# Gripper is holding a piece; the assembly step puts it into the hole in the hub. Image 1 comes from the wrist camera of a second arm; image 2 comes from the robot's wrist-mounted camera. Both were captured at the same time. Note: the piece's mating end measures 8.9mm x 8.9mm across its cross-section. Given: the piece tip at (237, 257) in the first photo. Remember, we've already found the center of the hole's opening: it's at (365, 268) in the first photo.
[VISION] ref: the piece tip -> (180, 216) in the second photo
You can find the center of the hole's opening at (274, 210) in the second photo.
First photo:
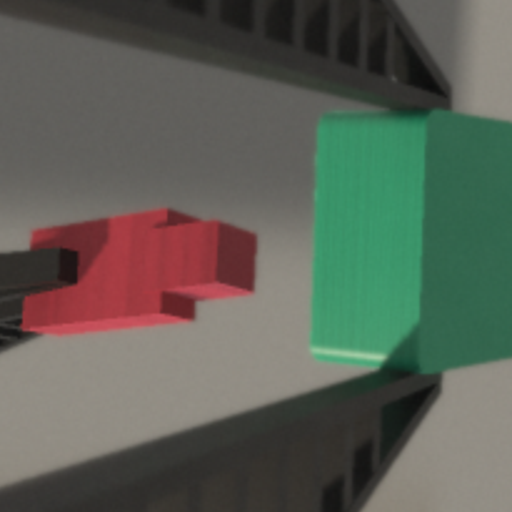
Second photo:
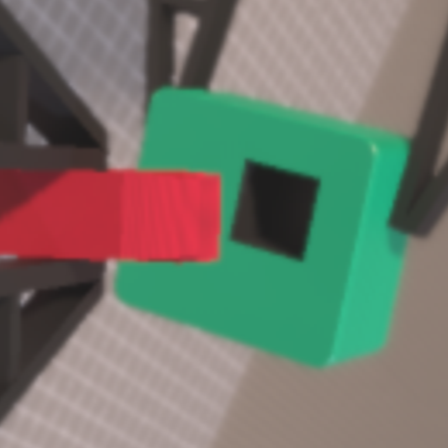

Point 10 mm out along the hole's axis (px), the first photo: (304, 264)
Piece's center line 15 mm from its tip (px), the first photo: (153, 268)
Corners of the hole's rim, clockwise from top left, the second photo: (245, 158), (321, 178), (303, 262), (228, 240)
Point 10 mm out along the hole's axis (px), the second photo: (235, 213)
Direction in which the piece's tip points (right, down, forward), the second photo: [0.35, 0.07, 0.93]
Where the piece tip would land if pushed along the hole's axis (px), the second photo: (271, 209)
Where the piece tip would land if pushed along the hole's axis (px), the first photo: (365, 265)

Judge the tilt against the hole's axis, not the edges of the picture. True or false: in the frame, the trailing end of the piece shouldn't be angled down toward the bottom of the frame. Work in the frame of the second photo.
False

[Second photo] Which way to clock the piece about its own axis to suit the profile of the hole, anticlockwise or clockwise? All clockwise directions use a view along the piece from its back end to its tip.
Clockwise

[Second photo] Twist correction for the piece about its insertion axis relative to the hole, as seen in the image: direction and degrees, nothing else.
clockwise 12°

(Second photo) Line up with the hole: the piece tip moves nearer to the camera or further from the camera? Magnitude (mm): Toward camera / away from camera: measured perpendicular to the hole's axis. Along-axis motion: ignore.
0.3 mm nearer

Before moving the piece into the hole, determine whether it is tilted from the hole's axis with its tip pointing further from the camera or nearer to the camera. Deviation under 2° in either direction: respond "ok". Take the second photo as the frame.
Further

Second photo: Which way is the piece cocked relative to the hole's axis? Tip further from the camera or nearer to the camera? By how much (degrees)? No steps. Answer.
10° further
